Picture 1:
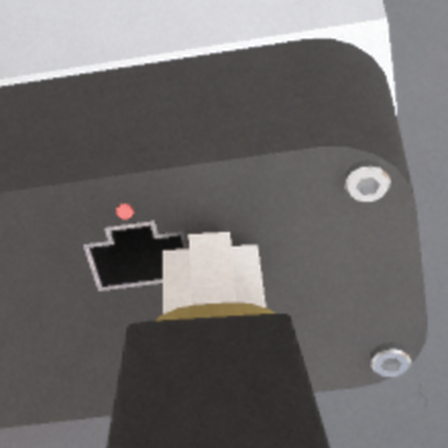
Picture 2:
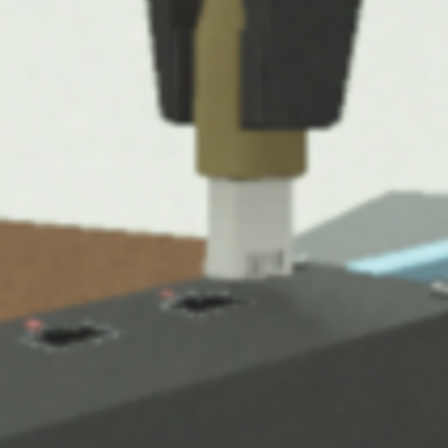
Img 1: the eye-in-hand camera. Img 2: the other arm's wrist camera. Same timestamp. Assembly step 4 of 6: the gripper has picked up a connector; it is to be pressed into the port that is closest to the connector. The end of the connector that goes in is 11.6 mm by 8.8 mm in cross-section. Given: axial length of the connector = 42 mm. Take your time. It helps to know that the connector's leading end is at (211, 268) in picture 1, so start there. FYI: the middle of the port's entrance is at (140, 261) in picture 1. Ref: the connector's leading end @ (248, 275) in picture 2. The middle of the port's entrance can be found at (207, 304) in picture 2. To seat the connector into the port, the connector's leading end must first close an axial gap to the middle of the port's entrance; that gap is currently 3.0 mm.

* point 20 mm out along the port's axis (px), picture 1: (127, 379)
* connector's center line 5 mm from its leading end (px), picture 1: (213, 293)
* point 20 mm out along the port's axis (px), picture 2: (208, 171)
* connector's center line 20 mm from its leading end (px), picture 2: (251, 143)
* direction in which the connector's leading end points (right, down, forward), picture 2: [-0.01, 0.99, 0.16]
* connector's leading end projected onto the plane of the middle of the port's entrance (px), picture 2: (248, 294)
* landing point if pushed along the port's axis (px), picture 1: (211, 252)

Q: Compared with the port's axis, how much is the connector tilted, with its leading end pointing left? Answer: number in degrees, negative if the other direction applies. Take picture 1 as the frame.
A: +3

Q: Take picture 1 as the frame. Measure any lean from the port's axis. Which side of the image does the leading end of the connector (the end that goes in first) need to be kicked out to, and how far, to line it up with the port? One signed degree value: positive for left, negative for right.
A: -3°

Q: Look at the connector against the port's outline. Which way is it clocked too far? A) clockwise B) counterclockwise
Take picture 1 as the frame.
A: A

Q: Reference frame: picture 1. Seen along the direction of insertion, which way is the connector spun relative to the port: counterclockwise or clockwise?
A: It's spun clockwise.

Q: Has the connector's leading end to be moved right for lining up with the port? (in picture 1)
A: no

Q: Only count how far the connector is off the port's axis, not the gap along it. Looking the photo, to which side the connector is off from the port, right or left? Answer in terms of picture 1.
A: Right

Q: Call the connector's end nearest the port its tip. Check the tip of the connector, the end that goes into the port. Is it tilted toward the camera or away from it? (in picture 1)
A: Away from it

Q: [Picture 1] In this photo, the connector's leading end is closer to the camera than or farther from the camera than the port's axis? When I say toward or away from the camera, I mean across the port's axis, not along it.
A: closer
